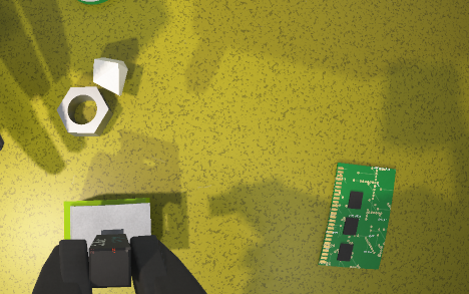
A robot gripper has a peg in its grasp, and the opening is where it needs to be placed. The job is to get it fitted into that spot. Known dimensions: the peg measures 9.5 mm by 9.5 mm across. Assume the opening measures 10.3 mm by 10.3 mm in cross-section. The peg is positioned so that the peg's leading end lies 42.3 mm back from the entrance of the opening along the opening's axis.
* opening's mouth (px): (112, 240)
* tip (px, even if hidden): (111, 248)
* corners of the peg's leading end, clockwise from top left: (98, 236), (124, 235), (124, 259), (98, 260)
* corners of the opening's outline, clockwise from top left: (101, 230), (124, 228), (124, 251), (101, 252)
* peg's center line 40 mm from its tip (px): (110, 267)
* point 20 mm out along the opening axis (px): (121, 245)
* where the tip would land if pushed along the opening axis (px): (95, 237)
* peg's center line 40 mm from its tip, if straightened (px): (140, 265)
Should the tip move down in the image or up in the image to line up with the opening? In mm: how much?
down, 1.7 mm
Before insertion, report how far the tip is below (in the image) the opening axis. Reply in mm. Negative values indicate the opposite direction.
-1.7
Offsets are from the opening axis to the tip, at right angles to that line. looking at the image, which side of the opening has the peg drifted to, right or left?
left
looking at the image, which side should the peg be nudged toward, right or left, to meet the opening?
right
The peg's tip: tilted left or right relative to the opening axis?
right
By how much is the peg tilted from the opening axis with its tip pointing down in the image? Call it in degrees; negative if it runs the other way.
0
